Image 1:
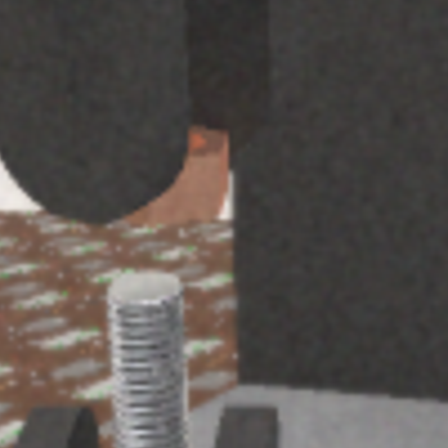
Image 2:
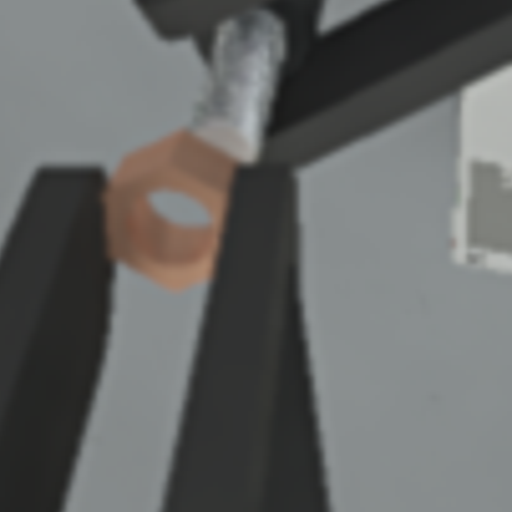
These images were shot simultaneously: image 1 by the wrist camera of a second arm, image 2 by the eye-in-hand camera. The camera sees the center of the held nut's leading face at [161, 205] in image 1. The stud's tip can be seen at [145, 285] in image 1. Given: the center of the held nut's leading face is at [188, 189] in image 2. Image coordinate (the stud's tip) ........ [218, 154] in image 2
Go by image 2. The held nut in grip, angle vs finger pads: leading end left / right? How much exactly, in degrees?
right, 6 degrees

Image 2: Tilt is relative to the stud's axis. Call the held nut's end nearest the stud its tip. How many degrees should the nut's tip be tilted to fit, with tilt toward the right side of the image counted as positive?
-4°

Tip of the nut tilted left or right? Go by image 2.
Right

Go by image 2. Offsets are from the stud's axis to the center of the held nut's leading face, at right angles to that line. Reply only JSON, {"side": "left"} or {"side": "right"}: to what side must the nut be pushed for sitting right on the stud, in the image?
{"side": "right"}

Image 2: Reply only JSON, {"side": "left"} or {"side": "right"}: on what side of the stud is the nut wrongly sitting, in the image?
{"side": "left"}
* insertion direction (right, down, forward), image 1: [0.00, 0.96, 0.27]
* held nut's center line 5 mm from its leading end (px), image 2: [171, 228]
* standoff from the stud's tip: 6.4 mm
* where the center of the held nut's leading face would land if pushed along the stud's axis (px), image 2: [202, 144]
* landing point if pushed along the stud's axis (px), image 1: [164, 282]
